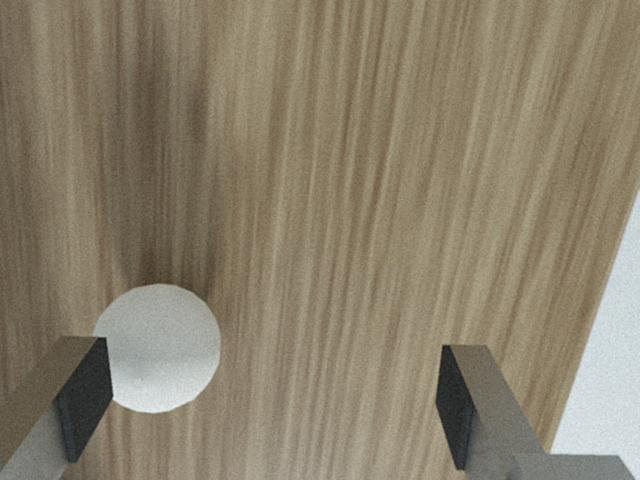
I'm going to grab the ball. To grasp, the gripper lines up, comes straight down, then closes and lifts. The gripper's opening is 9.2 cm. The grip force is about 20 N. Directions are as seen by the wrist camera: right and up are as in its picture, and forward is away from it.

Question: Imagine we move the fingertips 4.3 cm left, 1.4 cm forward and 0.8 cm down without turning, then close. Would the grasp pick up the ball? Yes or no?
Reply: No
